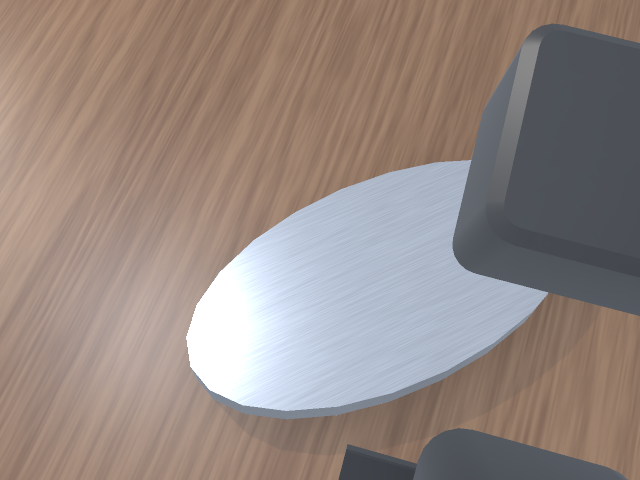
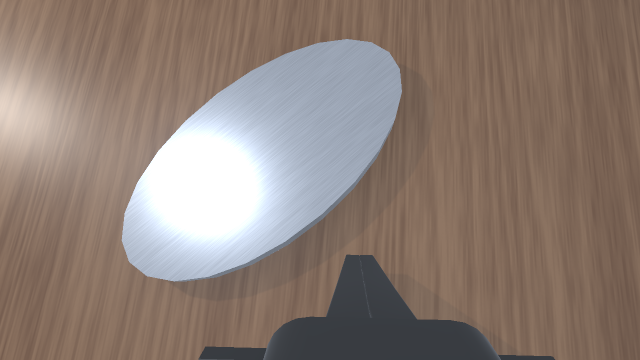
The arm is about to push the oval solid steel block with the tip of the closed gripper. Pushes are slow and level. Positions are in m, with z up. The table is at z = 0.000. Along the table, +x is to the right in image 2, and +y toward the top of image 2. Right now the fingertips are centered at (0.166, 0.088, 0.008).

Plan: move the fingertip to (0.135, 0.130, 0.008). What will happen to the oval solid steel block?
It slides along with almost no turn.

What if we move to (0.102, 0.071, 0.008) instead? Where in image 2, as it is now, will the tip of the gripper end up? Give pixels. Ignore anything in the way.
(212, 308)

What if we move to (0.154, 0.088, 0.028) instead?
(330, 266)
